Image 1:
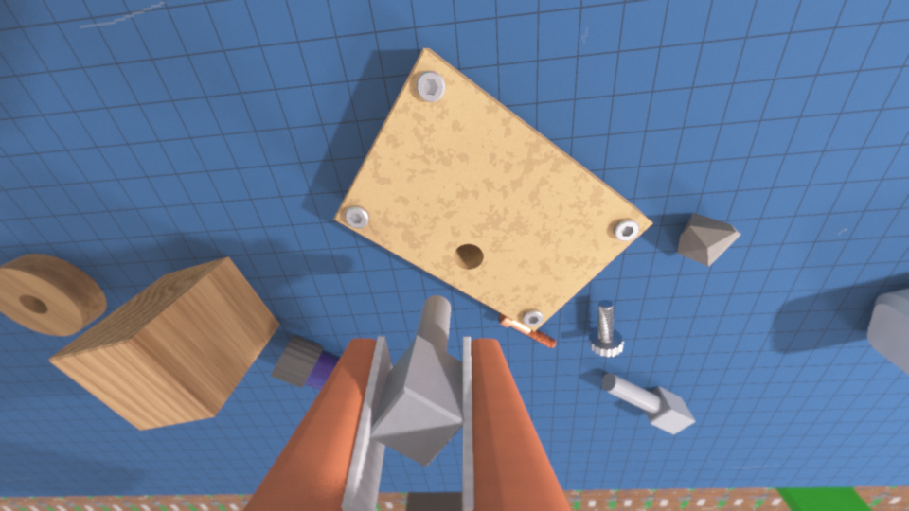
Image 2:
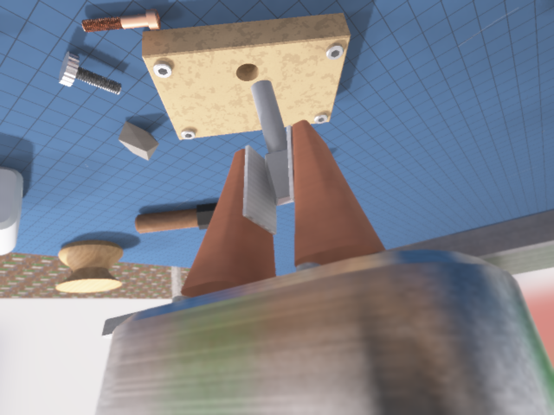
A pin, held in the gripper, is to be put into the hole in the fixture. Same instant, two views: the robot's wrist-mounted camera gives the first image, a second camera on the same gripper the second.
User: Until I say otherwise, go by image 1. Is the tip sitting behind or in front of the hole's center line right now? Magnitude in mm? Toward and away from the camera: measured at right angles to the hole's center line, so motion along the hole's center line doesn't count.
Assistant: 6.9 mm behind

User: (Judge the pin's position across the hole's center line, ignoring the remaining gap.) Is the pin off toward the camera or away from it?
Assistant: away

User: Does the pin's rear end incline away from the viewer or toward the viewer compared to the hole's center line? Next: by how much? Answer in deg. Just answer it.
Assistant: 13 degrees toward

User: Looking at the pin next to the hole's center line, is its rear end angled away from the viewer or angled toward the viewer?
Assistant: toward

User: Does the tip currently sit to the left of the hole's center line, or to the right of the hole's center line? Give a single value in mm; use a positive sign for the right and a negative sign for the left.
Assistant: -7.8

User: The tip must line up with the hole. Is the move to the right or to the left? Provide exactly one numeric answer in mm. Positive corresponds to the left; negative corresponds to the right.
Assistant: -7.8

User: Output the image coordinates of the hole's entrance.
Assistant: [468, 256]

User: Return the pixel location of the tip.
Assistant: [436, 308]

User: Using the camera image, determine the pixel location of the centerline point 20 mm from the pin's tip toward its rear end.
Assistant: [429, 350]

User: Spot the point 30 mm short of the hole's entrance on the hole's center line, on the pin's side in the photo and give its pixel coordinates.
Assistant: [466, 326]

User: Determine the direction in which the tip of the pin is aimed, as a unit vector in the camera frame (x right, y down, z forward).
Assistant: [0.01, -0.31, 0.95]

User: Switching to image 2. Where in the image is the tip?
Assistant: [261, 86]

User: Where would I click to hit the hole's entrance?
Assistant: [247, 72]

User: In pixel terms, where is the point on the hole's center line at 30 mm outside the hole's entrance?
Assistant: [257, 135]

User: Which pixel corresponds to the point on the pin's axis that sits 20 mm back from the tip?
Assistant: [276, 138]

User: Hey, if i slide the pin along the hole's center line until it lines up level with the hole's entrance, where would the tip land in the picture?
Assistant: [255, 51]

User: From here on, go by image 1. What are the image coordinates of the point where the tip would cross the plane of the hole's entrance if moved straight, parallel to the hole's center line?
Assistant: [441, 273]
